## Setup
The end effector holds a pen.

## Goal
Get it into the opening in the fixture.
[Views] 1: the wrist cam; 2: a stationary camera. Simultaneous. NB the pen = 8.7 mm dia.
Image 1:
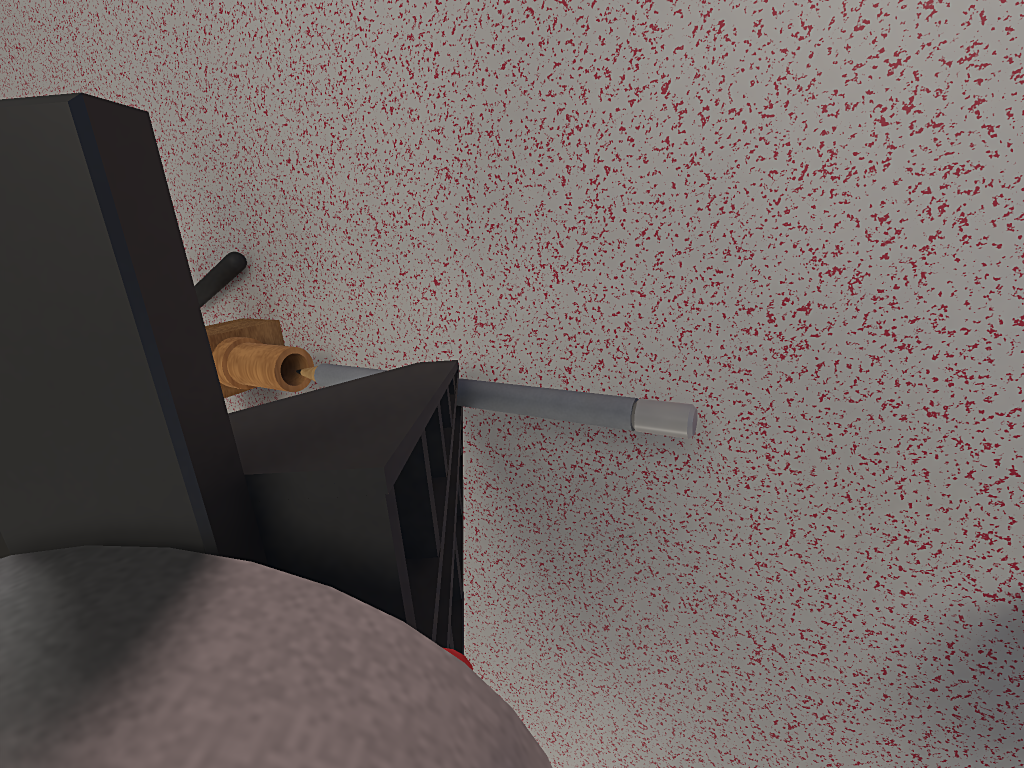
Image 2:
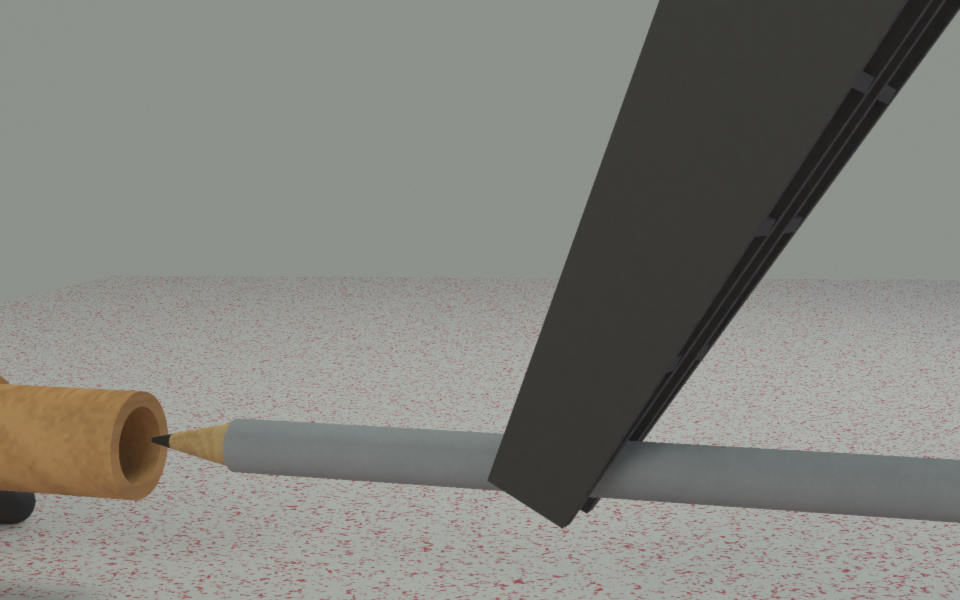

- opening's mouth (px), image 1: (295, 369)
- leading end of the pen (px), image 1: (296, 371)
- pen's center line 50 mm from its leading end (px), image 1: (392, 383)
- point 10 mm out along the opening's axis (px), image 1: (312, 371)
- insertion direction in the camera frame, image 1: [-0.87, -0.10, 0.49]
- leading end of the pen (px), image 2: (152, 439)
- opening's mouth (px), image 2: (140, 445)
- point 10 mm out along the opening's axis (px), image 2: (193, 449)
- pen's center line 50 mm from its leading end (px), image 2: (436, 457)
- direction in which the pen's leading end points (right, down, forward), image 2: [-0.94, -0.03, 0.34]
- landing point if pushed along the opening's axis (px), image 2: (139, 439)
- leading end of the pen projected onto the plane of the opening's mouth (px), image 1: (292, 370)

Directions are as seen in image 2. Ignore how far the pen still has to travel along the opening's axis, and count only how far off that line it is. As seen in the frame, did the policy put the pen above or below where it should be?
Above

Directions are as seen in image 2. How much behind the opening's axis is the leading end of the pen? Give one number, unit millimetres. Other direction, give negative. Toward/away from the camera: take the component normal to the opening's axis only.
-0.4

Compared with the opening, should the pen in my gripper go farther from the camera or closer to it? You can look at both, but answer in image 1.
It should go farther from the camera.
